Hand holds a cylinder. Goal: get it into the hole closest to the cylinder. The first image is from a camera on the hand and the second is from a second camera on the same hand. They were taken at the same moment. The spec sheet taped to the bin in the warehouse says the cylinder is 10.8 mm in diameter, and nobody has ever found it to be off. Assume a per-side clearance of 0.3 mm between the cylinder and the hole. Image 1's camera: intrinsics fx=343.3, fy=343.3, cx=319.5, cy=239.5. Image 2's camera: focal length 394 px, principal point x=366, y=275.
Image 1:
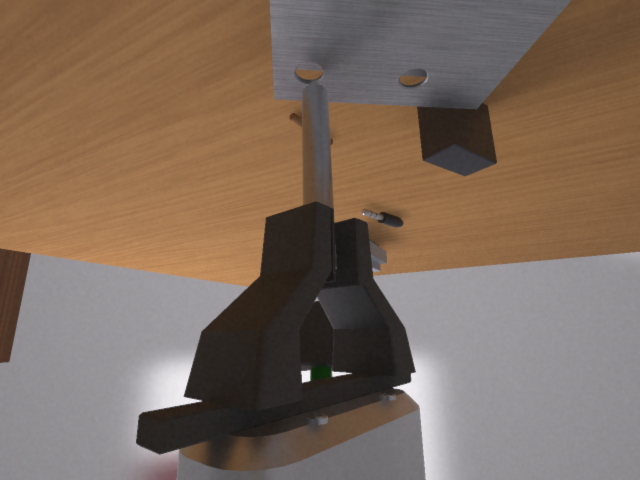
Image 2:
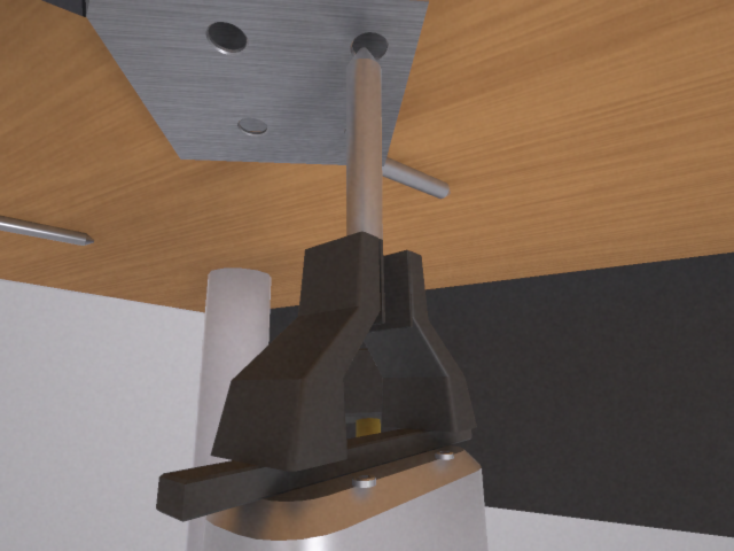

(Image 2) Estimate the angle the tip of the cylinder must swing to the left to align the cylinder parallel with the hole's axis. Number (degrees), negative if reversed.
0.8

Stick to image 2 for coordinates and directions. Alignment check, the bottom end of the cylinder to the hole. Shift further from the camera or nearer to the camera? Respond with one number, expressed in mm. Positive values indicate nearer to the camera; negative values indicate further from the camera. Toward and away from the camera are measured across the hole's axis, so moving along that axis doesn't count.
-2.3

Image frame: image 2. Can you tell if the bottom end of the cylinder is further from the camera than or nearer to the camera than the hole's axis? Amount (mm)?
Nearer, 2.3 mm

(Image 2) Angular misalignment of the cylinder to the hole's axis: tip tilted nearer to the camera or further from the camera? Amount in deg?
Nearer, 8.2°

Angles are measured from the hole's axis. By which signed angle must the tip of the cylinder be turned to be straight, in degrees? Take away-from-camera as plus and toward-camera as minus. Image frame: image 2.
+8.2°
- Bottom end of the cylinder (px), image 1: x=314, y=83
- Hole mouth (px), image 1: x=309, y=73
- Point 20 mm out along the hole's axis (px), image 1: x=309, y=116
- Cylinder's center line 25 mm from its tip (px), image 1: x=315, y=131
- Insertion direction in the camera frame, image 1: [-0.02, -0.97, 0.25]
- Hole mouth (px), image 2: x=369, y=48
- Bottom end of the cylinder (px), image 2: x=363, y=50
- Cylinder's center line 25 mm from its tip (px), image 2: x=363, y=126
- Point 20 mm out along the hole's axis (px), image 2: x=371, y=102
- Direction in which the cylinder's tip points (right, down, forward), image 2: [-0.01, -0.99, 0.11]
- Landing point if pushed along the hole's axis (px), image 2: x=363, y=43
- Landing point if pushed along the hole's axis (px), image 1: x=314, y=77
